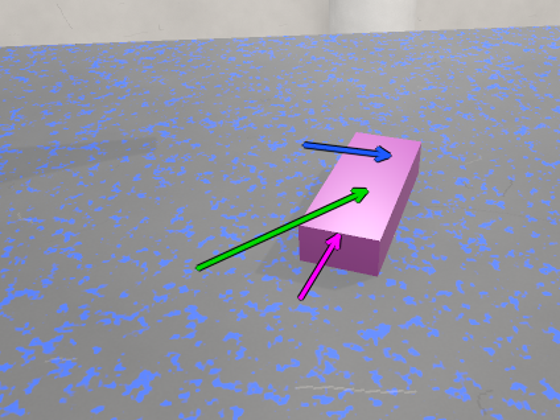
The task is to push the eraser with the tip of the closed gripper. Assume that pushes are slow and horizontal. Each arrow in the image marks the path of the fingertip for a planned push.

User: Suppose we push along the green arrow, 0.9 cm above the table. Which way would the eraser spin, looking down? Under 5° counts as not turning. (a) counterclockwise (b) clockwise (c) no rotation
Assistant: a
